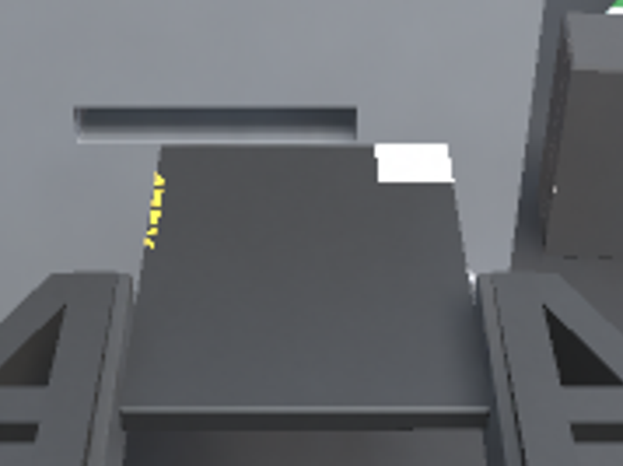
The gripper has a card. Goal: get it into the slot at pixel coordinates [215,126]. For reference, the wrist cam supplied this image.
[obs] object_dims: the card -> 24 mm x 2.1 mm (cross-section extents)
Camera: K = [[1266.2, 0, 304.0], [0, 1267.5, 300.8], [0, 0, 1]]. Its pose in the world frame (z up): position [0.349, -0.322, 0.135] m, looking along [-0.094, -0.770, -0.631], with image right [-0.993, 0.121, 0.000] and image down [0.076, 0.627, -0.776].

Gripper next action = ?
Shift the card 0.0079 m left and 0.0034 m away from the camera. Then slide it straight in.
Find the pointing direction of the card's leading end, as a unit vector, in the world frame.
[-0.12, -0.99, 0.00]
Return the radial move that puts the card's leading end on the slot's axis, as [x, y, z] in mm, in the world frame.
[8.0, -1.0, -2.9]
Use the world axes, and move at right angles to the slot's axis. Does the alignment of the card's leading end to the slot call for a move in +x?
Yes
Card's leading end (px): (303, 155)
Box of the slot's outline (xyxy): [72, 107, 357, 144]
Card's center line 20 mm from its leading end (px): (304, 304)
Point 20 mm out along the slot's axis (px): (202, 258)
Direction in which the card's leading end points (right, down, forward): [0.00, -0.63, 0.78]
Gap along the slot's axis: 0.0094 m
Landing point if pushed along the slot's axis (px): (303, 98)
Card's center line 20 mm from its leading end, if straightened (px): (303, 305)
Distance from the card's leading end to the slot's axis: 0.0086 m
